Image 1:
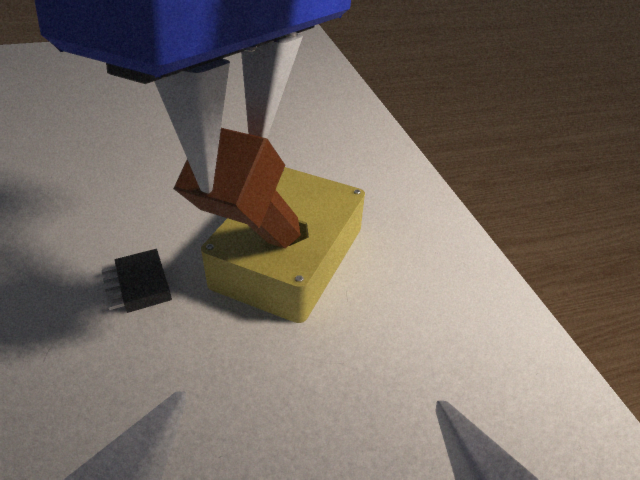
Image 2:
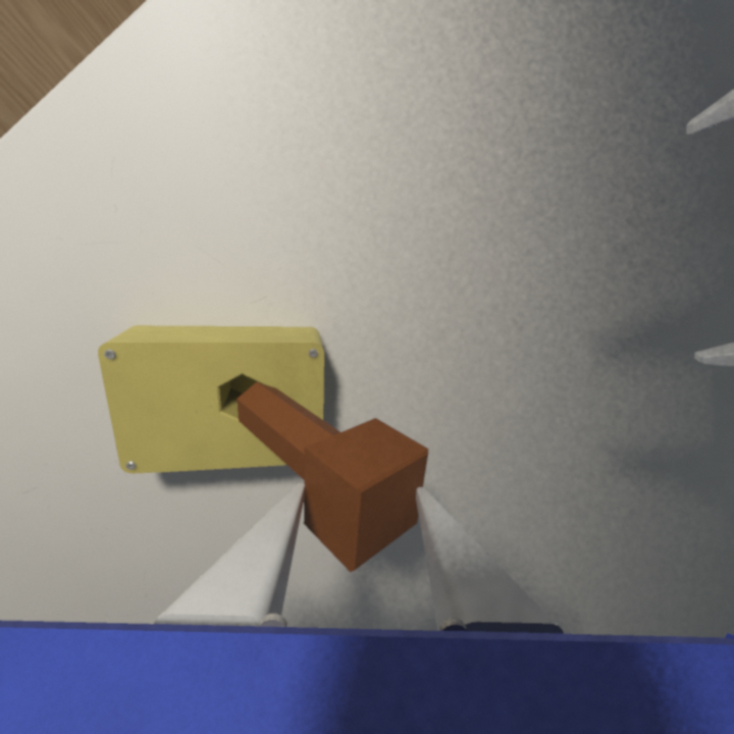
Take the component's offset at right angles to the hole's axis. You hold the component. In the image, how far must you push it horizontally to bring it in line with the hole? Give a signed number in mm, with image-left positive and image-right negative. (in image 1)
-3 mm

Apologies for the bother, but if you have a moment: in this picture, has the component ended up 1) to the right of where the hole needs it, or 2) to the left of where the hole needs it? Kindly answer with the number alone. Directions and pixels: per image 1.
2

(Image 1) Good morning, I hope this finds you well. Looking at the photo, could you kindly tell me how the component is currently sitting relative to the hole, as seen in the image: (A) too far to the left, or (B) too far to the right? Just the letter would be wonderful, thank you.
A

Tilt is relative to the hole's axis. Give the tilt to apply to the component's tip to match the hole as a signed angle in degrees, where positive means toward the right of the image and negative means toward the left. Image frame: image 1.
-17°

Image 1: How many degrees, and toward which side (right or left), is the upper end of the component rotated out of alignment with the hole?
17° to the left

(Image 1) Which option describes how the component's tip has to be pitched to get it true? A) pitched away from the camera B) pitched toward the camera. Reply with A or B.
B

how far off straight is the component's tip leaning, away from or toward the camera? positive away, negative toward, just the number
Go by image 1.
+29°

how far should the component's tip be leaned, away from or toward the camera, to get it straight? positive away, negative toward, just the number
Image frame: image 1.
-29°

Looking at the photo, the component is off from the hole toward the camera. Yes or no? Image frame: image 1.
Yes
